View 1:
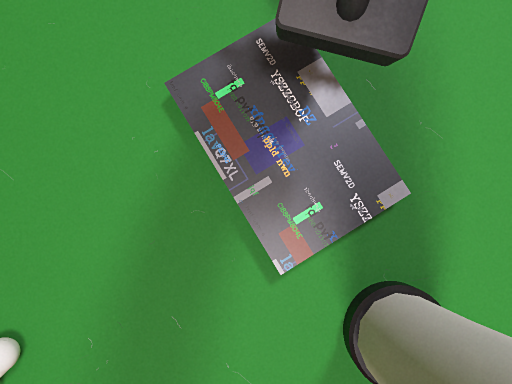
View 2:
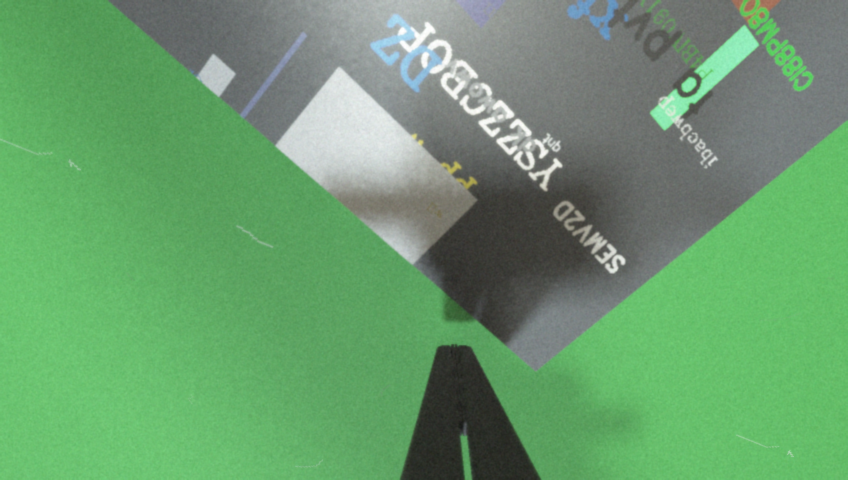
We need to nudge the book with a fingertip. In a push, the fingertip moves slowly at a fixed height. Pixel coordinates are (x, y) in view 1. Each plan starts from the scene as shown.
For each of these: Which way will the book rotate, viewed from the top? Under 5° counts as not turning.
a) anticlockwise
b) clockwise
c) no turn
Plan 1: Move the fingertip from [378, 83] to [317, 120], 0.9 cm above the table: c
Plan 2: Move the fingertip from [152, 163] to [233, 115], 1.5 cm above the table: b
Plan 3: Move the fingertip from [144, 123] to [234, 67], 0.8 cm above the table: b
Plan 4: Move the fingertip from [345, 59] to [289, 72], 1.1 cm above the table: a
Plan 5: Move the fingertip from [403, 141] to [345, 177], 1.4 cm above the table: b
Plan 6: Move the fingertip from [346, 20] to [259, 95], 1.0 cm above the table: a
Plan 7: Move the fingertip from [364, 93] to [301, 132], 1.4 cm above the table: c
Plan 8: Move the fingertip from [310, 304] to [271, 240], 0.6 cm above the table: b
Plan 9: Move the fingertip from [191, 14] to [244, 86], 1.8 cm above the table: c
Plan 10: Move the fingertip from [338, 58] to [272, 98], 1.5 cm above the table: a
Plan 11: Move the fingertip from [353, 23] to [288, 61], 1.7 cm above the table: a
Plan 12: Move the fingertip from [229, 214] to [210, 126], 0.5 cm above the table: b
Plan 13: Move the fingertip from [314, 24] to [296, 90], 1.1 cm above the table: a
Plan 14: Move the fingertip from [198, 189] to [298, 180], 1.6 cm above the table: a
